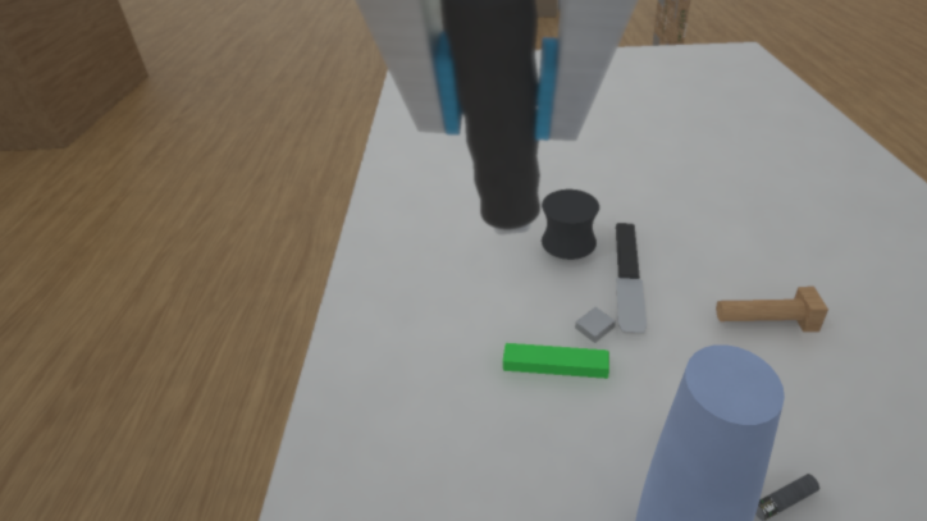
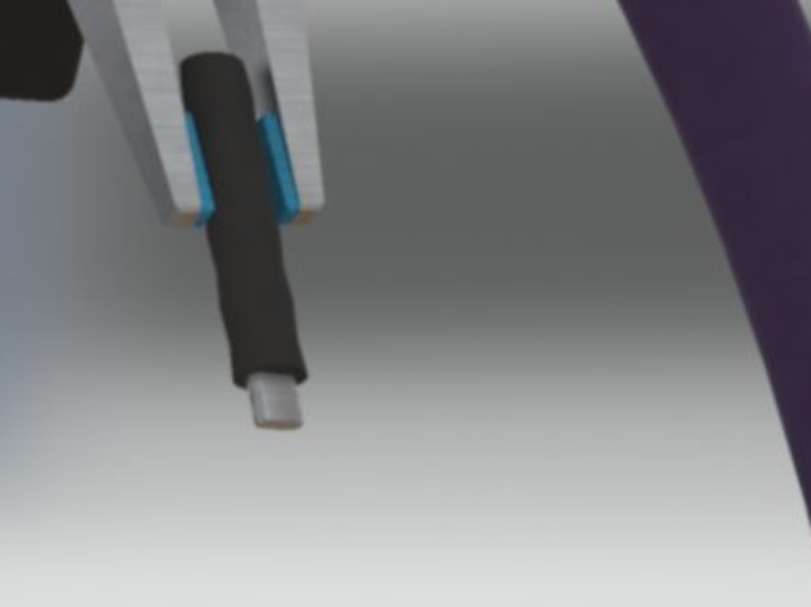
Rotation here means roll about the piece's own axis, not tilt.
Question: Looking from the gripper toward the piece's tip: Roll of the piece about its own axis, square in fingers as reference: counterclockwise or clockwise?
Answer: Counterclockwise
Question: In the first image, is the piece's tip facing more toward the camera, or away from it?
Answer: Away
